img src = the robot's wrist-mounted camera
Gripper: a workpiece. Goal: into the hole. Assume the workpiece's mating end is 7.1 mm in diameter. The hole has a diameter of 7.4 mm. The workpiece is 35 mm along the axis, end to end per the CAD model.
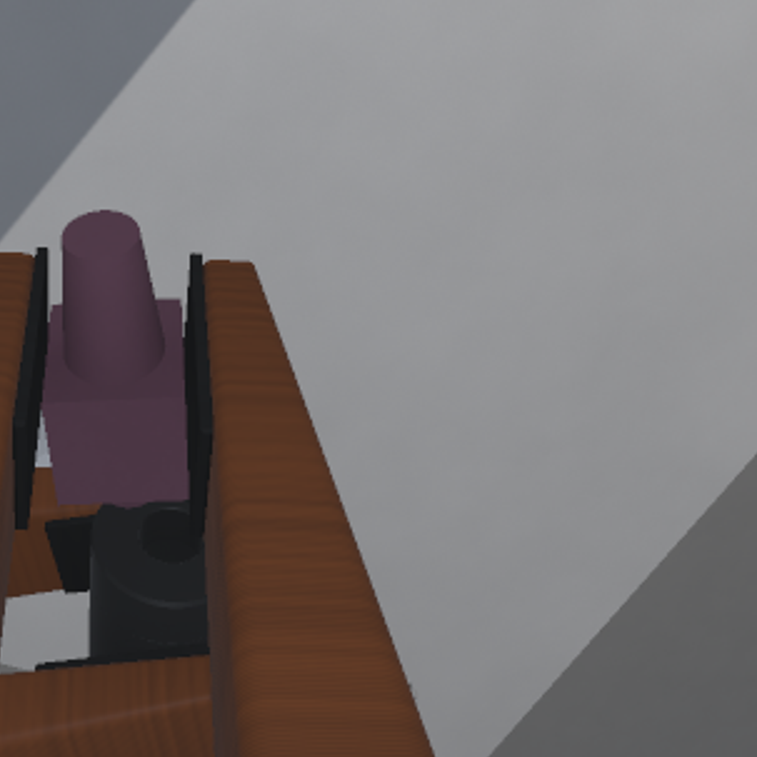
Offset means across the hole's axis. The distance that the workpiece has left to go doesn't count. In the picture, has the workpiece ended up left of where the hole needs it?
Yes
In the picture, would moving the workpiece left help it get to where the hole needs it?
No
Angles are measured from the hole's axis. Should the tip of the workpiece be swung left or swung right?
It should be swung left.
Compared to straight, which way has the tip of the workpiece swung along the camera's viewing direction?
Away from the camera
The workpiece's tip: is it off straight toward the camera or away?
Away, by 2°.
